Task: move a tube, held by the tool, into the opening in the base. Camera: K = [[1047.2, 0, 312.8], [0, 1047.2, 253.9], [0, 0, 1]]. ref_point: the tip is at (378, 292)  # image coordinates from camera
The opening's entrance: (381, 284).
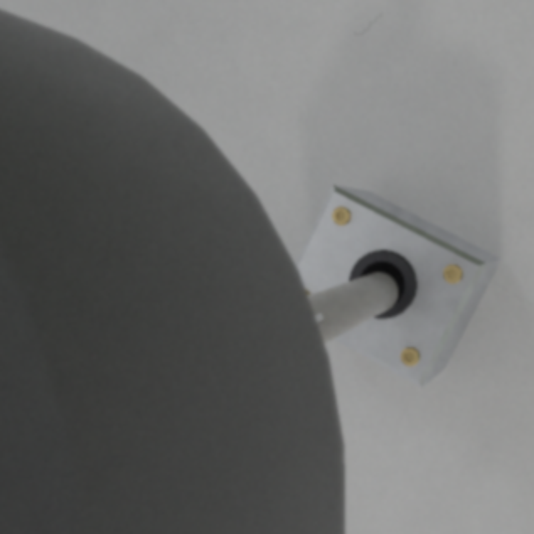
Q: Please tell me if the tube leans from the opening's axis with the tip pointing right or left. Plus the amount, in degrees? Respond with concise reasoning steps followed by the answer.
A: Tip at (378, 292)
50 mm back along its center line: (327, 314)
If it were straight, that would be at (319, 307)
The difference has a component of 8.5 px right
At about 5.47 px/mm, that's 8.5 / 5.47 = 1.6 mm
Its rear end leans asin(1.6 / 50) = 2° that way, so its tip points left
=> Left, 2°

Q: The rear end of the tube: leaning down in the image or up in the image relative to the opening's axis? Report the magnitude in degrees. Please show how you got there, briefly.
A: Tip at (378, 292)
50 mm back along its center line: (327, 314)
If it were straight, that would be at (319, 307)
The difference has a component of 6.3 px down in the image
At about 5.66 px/mm, that's 6.3 / 5.66 = 1.1 mm
Its rear end leans asin(1.1 / 50) = 1° that way, so its tip points up in the image
=> Down, 1°

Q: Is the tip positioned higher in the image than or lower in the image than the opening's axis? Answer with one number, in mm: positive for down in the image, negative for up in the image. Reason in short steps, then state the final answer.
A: Tip at (378, 292), opening at (381, 284)
Gap along the axis ≈ 7.5 mm
Pushed straight in, it lands at (385, 290)
Its miss has a component of 6.0 px down in the image
Scale that way ≈ 4.35 px/mm
Offset = 6.0 / 4.35 = 1.4 mm
=> +1.4
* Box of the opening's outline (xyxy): [358, 260, 405, 308]
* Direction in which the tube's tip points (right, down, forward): [0.24, -0.04, 0.97]
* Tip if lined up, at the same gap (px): (374, 286)
